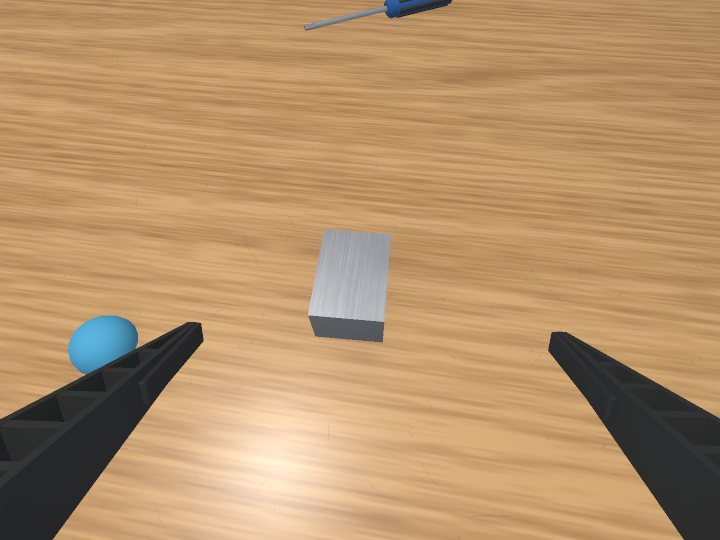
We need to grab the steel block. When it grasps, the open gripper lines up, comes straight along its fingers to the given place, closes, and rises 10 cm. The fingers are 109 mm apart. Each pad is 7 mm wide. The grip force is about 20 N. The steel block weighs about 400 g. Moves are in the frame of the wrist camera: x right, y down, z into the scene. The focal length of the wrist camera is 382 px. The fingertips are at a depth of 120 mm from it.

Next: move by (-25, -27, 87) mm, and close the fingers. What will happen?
It's held firmly, and lifts cleanly.

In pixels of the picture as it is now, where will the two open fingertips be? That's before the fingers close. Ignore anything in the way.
(223, 257) and (422, 261)

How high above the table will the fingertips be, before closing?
18 mm

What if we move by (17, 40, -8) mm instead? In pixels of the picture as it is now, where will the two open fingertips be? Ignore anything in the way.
(247, 470) and (619, 485)

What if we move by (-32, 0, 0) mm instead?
(104, 331) and (446, 341)

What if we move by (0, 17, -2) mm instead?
(200, 387) and (552, 398)
